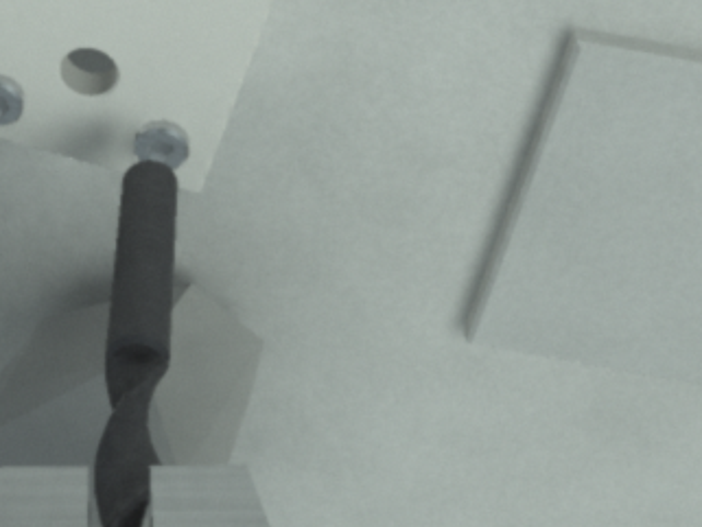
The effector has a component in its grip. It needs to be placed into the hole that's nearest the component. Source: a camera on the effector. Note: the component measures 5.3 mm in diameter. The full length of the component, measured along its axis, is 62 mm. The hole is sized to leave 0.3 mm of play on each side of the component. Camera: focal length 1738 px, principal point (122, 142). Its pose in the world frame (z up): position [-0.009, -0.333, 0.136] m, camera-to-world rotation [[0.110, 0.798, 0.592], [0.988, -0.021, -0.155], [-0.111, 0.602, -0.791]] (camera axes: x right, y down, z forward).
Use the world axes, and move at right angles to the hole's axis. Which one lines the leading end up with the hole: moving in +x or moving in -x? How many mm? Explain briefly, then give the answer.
Move right ≈ -7.8 mm, along [0.26, 0.97, 0.00]
Move away from the camera ≈ -1.8 mm, along [0.97, -0.26, 0.00]
x: -7.8 × 0.26 + -1.8 × 0.97 = -3.8 mm
=> -x, 3.8 mm
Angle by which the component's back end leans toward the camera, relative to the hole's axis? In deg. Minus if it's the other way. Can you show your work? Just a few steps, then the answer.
Leading end at (150, 180)
30 mm back along its center line: (135, 382)
If it were straight, that would be at (113, 412)
The difference has a component of 31.8 px toward the camera
At about 8.83 px/mm, that's 31.8 / 8.83 = 3.6 mm
Its back end leans asin(3.6 / 30) = 7° that way, so its leading end points away from the camera
=> 7
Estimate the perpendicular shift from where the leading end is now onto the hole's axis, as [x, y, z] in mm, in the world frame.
[-3.8, -7.0, 0.0]
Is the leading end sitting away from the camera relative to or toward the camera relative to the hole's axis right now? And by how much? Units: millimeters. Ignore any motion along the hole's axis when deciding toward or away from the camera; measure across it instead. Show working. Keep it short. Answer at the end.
Leading end at (150, 180), hole at (88, 73)
Gap along the axis ≈ 12.5 mm
Pushed straight in, it lands at (162, 103)
Its miss has a component of 15.1 px away from the camera
Scale that way ≈ 8.17 px/mm
Offset = 15.1 / 8.17 = 1.8 mm
=> away, 1.8 mm
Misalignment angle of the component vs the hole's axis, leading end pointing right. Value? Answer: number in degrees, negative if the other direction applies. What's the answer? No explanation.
-2
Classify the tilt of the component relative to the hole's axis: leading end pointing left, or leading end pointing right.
left
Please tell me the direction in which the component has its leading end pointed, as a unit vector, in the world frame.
[0.11, -0.07, -0.99]
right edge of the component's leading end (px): (172, 184)
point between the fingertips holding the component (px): (119, 506)
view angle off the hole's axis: 36 deg
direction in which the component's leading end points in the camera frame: [0.05, -0.51, 0.86]
